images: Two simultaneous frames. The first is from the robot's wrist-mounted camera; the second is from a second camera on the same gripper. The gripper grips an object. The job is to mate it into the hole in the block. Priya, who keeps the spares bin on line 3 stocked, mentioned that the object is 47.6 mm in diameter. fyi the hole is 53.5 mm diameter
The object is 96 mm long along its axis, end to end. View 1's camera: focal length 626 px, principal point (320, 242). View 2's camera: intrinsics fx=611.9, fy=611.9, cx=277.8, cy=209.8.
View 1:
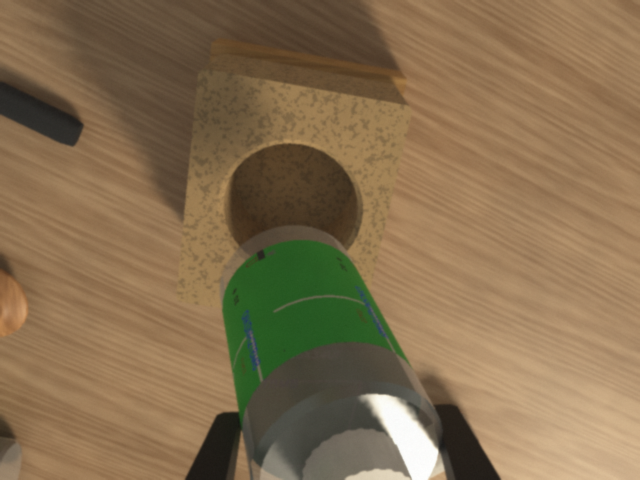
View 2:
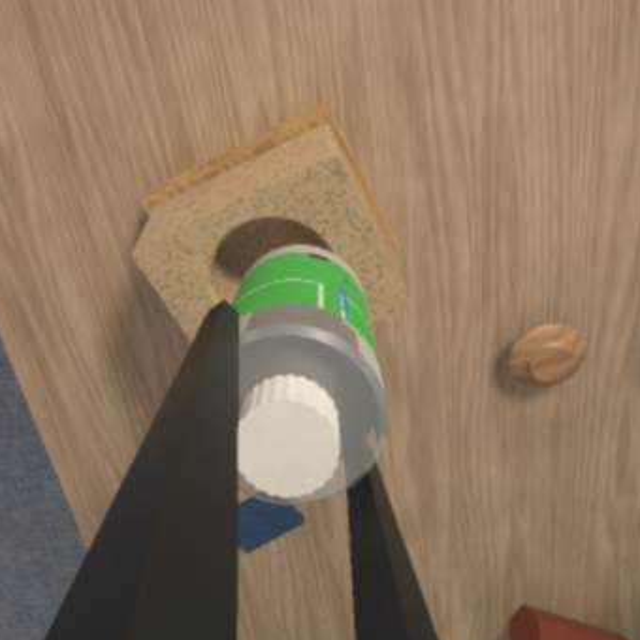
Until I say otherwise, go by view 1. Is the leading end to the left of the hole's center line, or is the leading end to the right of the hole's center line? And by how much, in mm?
1.8 mm right
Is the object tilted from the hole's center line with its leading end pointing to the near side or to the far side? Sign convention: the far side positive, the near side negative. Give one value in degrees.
-3
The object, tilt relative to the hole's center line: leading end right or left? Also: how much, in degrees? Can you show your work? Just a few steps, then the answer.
Leading end at (287, 284)
50 mm back along its center line: (319, 375)
If it were straight, that would be at (278, 366)
The difference has a component of 41.6 px right
At about 3.57 px/mm, that's 41.6 / 3.57 = 11.7 mm
Its tail end leans asin(11.7 / 50) = 14° that way, so its leading end points left
Answer: 14 degrees left
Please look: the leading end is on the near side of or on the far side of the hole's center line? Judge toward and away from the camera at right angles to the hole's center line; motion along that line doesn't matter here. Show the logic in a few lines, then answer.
View 1: leading end at (287, 284), hole at (290, 210)
View 2: leading end at (300, 305), hole at (272, 276)
Let g be the gap along the axis, d the offset away from view 1's camera, and s the offset to the right in view 1
s ≈ 1.8 mm
In view 1 it looks 25.6 mm out along the axis: 0.35 g + 0.94 d - 0.01 s = 25.6
In view 2 it looks 10.5 mm out along the axis: 0.5 g - 0.45 d - 0.74 s = 10.5
Solving: g = 36.1 mm, d = 13.8 mm
Answer: far side
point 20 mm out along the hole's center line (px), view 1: (288, 229)
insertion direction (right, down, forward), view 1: [0.00, -0.40, 0.92]
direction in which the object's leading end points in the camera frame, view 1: [-0.23, -0.46, 0.86]
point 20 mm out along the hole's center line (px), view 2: (271, 301)
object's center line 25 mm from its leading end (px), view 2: (298, 330)
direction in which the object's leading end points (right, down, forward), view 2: [0.07, -0.18, 0.98]
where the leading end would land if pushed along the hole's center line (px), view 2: (297, 259)
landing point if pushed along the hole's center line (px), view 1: (291, 242)
